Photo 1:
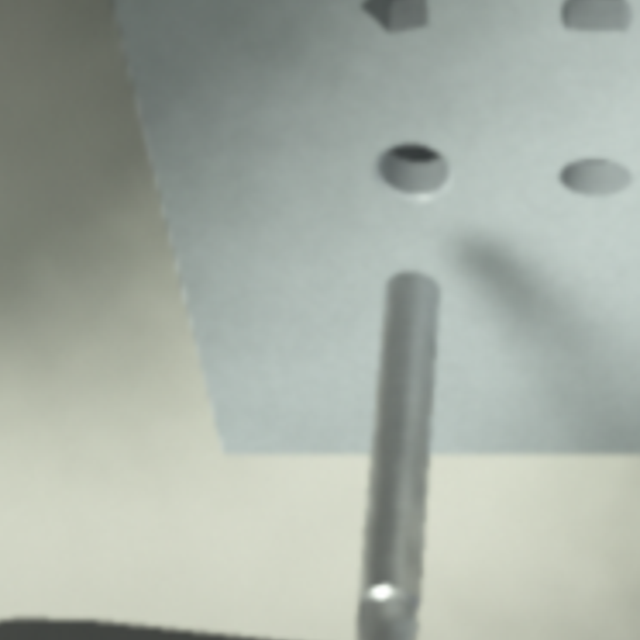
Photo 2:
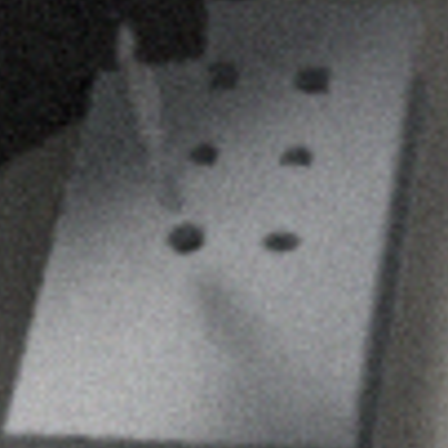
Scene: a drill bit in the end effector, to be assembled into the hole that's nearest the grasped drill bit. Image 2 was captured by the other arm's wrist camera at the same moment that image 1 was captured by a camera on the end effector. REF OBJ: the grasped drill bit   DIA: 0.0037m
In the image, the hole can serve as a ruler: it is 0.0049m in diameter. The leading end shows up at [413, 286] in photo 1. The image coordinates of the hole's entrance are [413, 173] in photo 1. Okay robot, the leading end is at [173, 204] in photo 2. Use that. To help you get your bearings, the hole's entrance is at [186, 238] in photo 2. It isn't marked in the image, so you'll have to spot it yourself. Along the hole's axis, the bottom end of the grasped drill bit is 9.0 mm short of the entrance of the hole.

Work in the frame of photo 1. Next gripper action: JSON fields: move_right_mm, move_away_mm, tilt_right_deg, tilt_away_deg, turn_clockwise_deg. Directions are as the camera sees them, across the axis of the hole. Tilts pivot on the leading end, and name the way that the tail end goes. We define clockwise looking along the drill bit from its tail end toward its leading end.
{"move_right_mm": -0.5, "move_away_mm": -1.9, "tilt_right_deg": 0, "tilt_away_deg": 0, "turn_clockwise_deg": 0}
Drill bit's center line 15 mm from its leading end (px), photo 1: [400, 458]
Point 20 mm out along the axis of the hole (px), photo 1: [398, 391]
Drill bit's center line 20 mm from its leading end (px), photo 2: [144, 93]
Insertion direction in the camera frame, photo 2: [0.03, 0.54, 0.84]
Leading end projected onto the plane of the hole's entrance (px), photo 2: [185, 249]
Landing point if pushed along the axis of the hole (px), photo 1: [419, 193]
